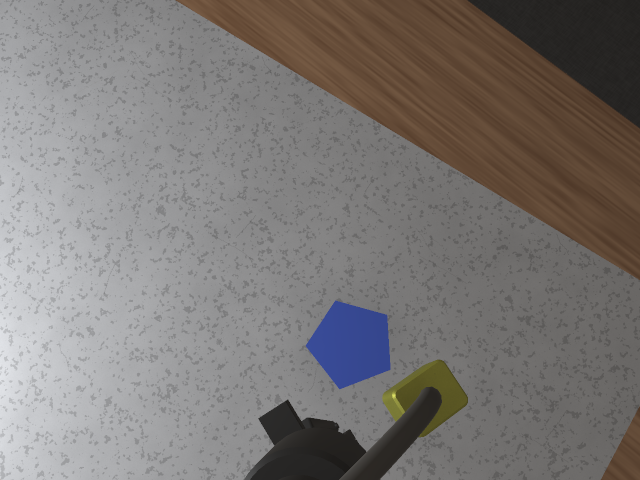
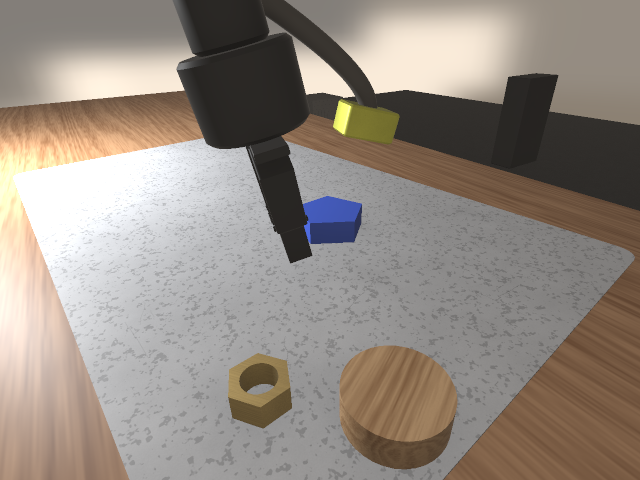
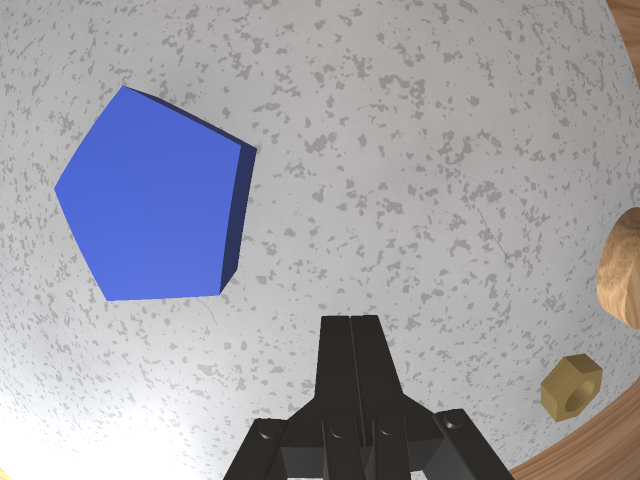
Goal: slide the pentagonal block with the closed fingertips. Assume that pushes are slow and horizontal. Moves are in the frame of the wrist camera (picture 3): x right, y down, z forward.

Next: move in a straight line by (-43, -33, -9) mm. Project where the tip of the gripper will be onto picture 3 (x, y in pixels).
(208, 236)

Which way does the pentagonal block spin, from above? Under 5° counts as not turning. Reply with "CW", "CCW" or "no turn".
no turn
